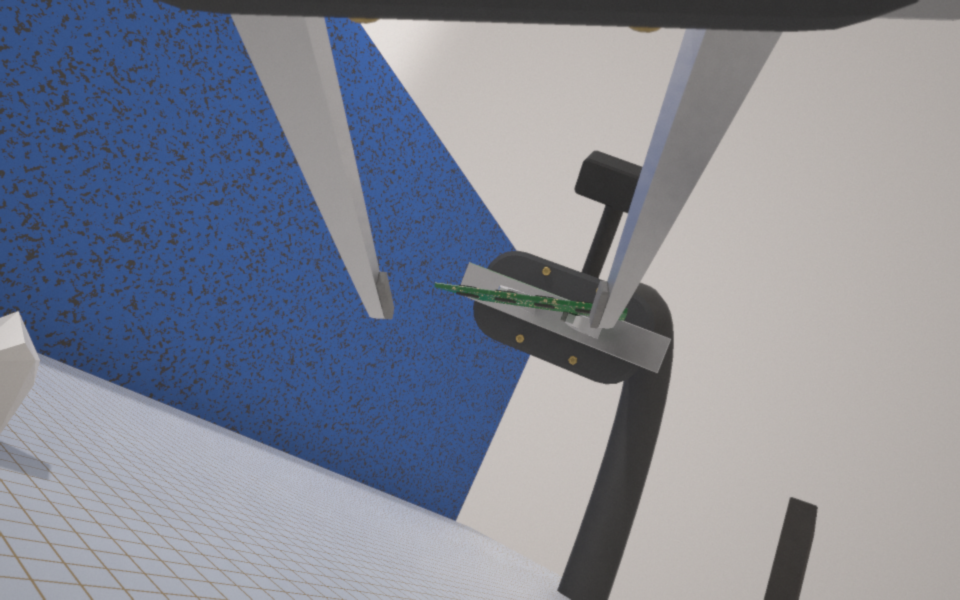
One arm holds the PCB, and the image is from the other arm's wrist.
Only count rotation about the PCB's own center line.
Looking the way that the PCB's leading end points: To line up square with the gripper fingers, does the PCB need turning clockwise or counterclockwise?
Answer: Counterclockwise
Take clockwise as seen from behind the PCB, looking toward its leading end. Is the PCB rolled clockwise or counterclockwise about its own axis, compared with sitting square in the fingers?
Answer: Clockwise
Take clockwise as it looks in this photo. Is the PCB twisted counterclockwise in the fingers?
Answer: Yes
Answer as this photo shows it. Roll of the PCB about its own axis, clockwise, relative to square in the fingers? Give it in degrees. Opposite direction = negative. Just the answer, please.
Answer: -13.2
